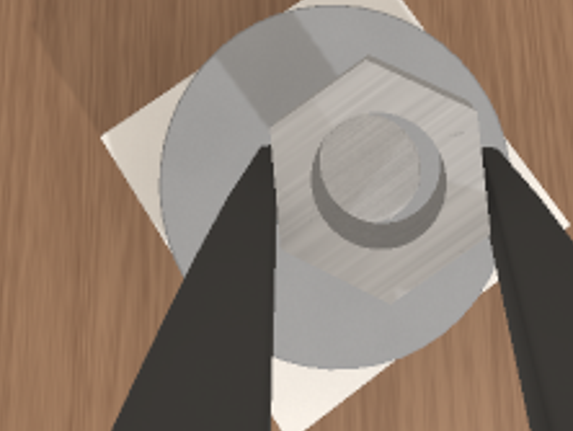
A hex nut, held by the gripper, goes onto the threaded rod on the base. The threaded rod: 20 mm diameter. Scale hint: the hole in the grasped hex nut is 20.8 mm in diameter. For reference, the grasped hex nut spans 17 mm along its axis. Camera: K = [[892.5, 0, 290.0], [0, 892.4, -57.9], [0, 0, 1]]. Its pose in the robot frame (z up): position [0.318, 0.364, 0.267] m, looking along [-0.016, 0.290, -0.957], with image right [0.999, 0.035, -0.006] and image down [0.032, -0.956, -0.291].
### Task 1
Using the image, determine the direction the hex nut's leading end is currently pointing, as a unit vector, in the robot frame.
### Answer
[0.10, 0.22, -0.97]
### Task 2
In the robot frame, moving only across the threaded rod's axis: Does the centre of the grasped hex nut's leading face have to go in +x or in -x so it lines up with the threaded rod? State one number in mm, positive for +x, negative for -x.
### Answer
-0.9
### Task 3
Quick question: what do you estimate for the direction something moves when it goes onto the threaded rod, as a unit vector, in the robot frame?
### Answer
[0.00, 0.00, -1.00]
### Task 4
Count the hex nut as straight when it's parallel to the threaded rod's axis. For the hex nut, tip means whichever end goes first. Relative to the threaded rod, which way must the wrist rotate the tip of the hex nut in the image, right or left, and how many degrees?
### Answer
Left, 6.0 degrees
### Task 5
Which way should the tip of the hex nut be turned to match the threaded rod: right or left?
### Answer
Left
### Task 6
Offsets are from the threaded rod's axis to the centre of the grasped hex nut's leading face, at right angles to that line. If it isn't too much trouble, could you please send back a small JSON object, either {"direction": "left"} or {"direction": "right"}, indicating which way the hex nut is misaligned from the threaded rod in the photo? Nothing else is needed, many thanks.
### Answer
{"direction": "right"}
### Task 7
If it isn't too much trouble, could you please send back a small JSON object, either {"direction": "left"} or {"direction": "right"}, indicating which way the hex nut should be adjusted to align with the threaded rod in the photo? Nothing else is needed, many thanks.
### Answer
{"direction": "left"}
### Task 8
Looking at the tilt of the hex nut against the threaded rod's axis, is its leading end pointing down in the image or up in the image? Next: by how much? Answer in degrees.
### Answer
Up, 12.5°
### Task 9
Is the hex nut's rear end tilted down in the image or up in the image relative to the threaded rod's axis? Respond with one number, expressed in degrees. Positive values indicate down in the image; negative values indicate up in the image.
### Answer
12.5
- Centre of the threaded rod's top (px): (369, 167)
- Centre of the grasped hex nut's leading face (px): (379, 161)
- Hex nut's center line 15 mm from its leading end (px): (378, 178)
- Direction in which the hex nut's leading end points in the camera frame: [0.11, 0.08, 0.99]
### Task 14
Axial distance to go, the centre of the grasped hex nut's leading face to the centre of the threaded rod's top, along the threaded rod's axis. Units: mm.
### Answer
Unclear when looking along the axis: roughly 6 to 24 mm. A side view would help.
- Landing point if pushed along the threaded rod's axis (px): (373, 165)
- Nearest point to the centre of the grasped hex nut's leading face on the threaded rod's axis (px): (374, 163)
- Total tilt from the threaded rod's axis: 13.9°
